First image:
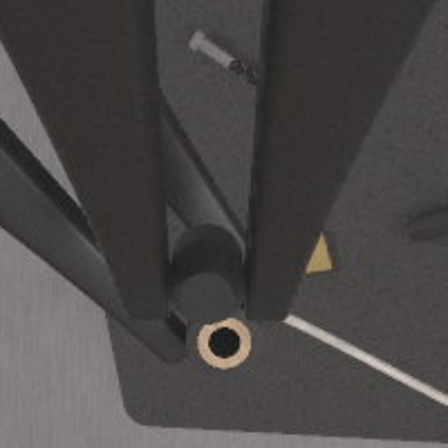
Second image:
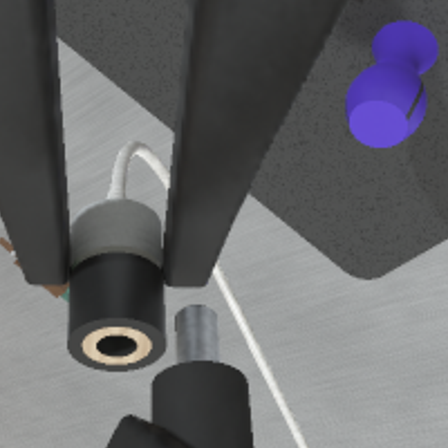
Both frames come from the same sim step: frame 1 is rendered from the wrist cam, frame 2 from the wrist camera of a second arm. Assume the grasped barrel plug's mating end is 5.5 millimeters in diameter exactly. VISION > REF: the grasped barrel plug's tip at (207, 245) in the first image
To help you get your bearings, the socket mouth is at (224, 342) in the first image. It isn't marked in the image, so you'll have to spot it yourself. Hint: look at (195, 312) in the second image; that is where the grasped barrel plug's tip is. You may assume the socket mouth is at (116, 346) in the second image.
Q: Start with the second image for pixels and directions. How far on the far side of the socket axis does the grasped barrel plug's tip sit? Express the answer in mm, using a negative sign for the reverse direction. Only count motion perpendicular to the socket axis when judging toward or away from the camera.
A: -18
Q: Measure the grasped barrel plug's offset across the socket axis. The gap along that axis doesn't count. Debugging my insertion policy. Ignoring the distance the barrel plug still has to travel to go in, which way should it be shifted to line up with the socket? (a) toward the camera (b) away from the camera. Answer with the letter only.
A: b
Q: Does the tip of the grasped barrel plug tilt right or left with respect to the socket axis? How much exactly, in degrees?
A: right, 0.7°
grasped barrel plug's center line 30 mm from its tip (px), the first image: (207, 285)
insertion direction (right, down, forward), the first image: [-0.02, -0.24, 0.97]
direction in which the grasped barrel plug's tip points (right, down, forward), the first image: [0.00, -0.24, 0.97]
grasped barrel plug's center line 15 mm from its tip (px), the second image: (200, 415)
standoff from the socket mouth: 6 mm
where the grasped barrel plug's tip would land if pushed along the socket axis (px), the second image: (193, 272)
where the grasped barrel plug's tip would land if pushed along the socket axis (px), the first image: (206, 238)
